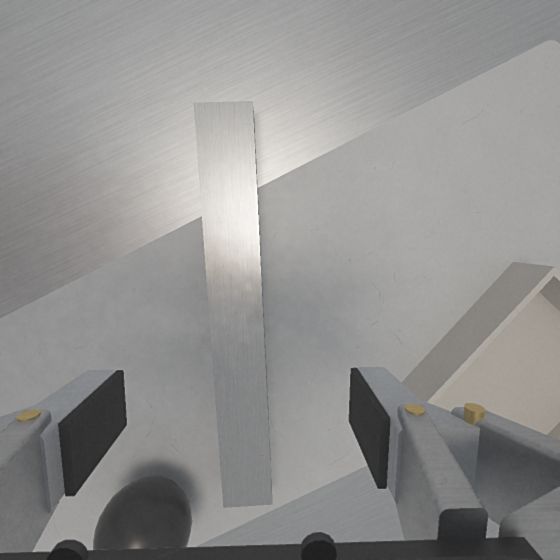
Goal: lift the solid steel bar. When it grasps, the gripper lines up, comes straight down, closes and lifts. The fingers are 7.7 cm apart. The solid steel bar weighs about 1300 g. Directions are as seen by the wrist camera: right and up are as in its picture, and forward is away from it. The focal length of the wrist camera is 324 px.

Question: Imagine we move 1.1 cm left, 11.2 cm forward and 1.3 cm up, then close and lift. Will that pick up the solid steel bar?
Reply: Yes.
